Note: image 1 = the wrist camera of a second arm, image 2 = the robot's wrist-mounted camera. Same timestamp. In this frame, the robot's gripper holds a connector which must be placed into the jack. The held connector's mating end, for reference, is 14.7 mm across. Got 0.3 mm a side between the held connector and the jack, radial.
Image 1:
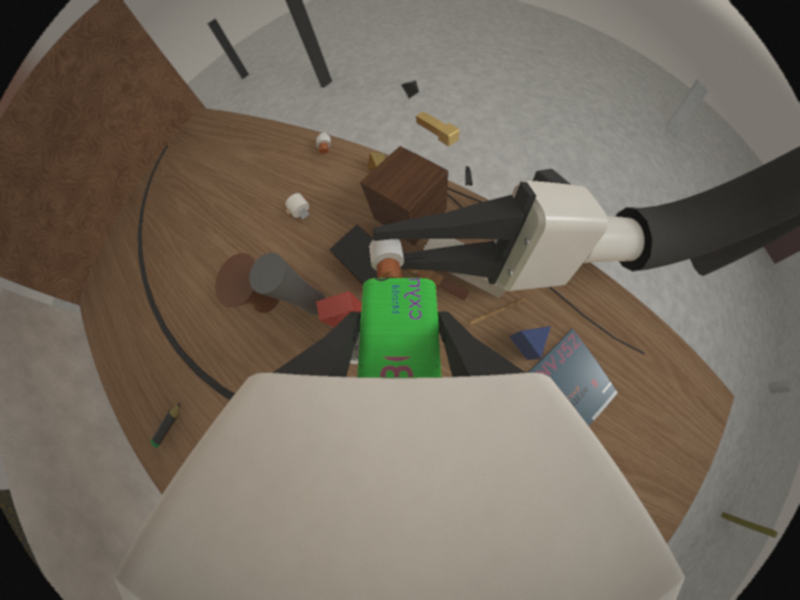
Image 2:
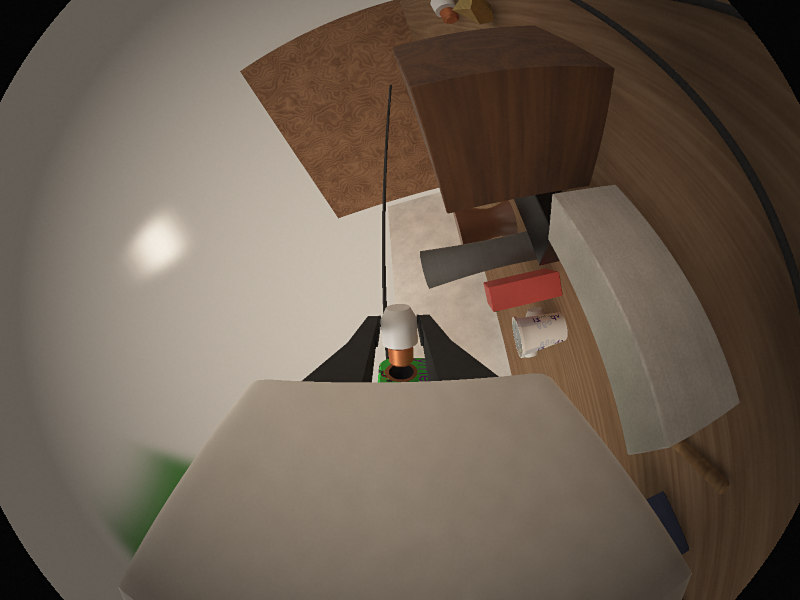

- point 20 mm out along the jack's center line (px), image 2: [400, 344]
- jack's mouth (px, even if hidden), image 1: [390, 290]

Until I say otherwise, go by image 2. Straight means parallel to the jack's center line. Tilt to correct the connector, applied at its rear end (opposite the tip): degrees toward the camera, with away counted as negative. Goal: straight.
8°

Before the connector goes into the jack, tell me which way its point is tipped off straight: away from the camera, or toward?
Toward
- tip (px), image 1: [390, 281]
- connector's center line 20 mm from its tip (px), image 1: [386, 255]
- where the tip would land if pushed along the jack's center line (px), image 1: [390, 290]
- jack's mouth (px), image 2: [401, 371]
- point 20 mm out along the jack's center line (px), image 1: [390, 263]
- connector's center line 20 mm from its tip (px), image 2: [399, 332]

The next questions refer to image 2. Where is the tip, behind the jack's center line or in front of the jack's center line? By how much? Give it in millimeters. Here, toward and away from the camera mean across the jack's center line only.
0.0 mm

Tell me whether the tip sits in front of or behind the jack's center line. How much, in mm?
0.0 mm
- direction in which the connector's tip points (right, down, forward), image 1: [0.14, 0.88, -0.45]
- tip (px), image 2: [401, 362]
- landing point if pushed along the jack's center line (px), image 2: [401, 371]
